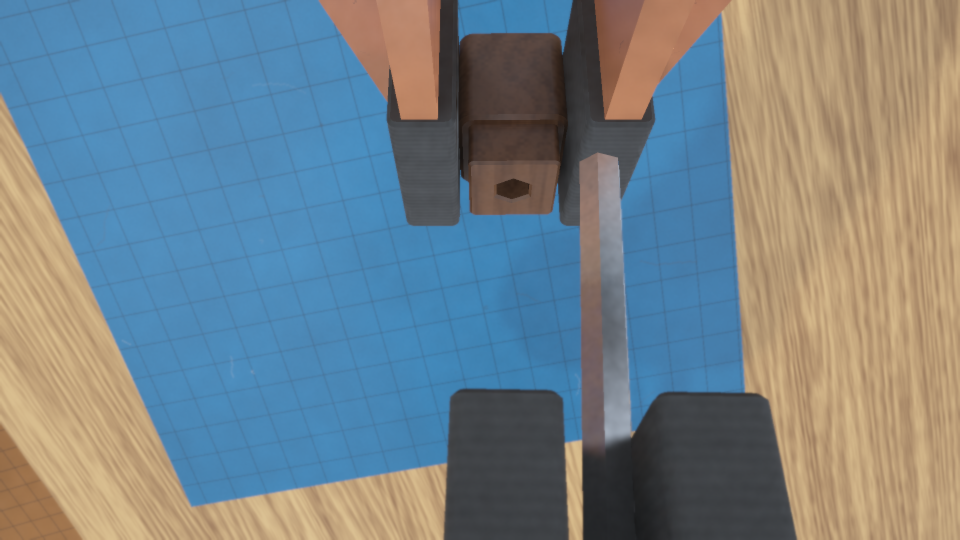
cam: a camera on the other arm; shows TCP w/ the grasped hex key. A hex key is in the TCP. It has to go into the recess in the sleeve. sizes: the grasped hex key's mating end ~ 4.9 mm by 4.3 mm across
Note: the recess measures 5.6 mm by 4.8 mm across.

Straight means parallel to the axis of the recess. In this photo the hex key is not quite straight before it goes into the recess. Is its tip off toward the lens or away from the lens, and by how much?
Away from the lens, 4°

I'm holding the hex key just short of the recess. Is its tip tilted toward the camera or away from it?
Away from the camera.

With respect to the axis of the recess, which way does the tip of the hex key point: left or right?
right

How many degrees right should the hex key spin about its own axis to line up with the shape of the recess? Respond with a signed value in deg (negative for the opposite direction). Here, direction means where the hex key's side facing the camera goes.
14

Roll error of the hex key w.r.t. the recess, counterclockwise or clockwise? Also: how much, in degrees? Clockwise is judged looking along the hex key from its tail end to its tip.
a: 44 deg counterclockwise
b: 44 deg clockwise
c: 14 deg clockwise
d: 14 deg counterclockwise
d

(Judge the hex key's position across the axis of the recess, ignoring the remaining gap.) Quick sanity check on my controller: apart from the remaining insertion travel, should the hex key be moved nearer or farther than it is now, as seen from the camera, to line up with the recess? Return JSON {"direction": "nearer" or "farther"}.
{"direction": "farther"}

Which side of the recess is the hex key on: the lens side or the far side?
the lens side

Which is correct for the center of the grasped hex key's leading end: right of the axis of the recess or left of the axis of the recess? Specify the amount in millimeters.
right, 11 mm
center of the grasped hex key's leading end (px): (599, 164)
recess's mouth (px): (512, 191)
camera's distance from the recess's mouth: 10.2 cm
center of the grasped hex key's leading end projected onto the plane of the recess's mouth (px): (592, 92)
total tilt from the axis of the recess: 6 deg
